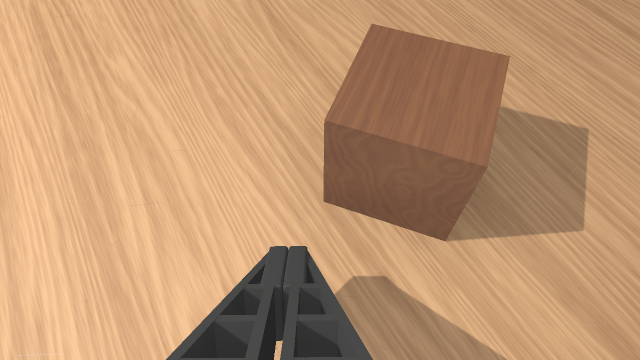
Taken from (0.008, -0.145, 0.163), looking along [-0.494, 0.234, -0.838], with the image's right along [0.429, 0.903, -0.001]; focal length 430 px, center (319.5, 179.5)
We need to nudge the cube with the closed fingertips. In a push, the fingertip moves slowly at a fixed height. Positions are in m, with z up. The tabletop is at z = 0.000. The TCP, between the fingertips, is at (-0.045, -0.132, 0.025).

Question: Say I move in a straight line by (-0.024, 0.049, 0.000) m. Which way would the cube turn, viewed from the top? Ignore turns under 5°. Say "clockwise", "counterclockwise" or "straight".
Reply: straight

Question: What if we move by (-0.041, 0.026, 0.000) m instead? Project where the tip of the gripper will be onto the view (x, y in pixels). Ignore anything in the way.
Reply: (309, 153)
